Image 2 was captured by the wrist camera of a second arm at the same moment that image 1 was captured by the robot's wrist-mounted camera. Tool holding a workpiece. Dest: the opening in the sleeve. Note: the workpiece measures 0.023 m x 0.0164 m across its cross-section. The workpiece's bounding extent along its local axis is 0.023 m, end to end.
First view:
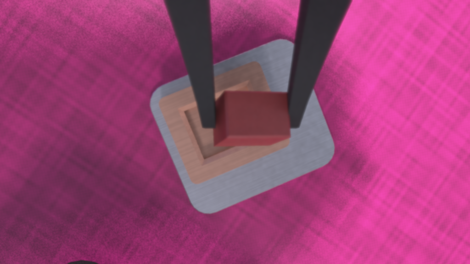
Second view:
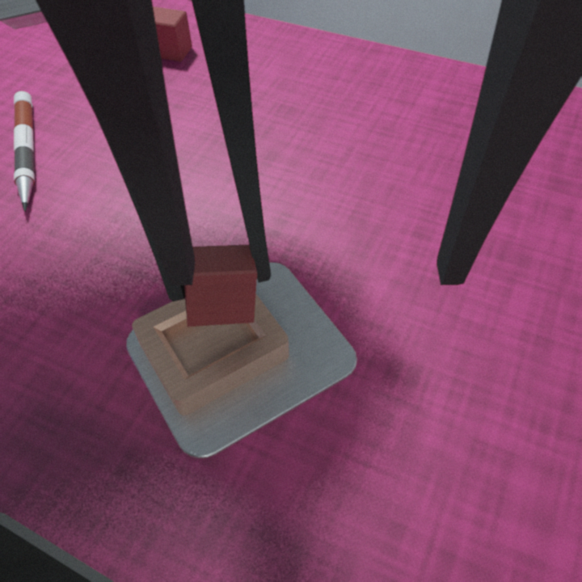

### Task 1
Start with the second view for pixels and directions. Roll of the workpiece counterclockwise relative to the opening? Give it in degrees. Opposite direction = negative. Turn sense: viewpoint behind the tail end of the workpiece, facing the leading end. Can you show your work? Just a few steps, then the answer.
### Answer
Across its leading end, its midline runs from x=188, y=312 to x=248, y=309
Matched to the opening, that would run from x=190, y=319 to x=245, y=302
So it's rolled about 22° clockwise
So: -22
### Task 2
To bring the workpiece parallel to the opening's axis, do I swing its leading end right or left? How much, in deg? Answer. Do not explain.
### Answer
10° right
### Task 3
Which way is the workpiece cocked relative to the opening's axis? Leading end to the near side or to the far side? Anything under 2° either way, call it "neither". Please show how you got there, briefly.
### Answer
Leading end at x=218, y=310
20 mm back along its center line: x=219, y=265
If it were straight, that would be at x=211, y=275
The difference has a component of 9.9 px to the far side
At about 2.32 px/mm, that's 9.9 / 2.32 = 4.3 mm
Its tail end leans asin(4.3 / 20) = 12° that way, so its leading end points to the near side
So: near side
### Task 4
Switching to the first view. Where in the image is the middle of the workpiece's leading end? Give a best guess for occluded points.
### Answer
x=240, y=126
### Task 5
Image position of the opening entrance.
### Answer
x=225, y=122
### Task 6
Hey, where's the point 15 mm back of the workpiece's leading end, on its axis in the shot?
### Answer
x=251, y=118
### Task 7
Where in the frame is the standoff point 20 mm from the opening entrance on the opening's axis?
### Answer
x=229, y=125
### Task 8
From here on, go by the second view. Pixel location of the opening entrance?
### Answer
x=209, y=331
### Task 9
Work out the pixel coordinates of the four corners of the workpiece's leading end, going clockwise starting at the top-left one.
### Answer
x=186, y=299, x=246, y=296, x=251, y=322, x=189, y=326
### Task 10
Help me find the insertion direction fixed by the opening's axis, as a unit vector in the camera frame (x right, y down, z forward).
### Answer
[0.03, 0.60, 0.80]
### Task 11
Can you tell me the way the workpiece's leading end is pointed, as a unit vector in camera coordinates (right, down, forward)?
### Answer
[-0.08, 0.78, 0.62]
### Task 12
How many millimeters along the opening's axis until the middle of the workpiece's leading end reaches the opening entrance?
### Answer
12.9 mm
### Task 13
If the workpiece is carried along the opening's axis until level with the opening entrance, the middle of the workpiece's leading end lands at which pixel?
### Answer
x=222, y=330
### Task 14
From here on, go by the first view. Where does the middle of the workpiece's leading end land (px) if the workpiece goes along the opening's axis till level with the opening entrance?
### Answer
x=237, y=124
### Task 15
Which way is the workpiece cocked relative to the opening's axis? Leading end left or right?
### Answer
left
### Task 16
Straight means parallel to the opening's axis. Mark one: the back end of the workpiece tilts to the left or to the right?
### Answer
right
